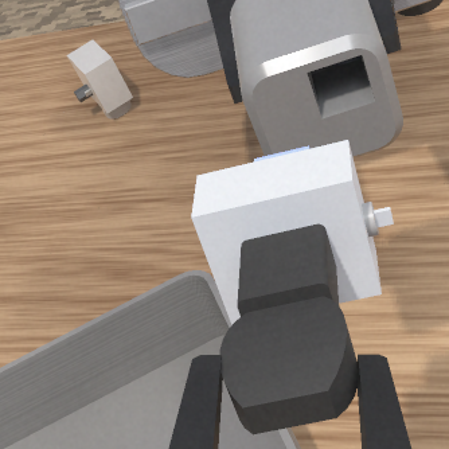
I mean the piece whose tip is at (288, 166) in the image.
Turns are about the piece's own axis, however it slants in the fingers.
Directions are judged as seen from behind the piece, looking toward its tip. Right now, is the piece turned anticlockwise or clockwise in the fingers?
anticlockwise
